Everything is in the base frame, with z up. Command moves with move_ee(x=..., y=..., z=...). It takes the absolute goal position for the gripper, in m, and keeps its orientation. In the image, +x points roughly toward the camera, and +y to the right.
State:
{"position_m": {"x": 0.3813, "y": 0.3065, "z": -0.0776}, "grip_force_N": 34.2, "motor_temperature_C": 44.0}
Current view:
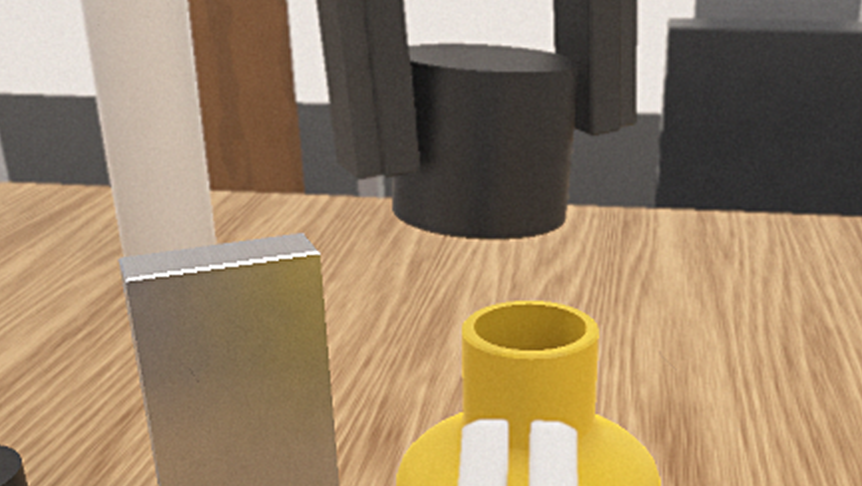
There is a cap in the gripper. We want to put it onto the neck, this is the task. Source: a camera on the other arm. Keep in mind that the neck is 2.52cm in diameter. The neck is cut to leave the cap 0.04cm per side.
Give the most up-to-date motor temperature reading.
44.0 C
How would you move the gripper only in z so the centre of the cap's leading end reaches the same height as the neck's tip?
move_ee(x=0.3813, y=0.3065, z=-0.1010)
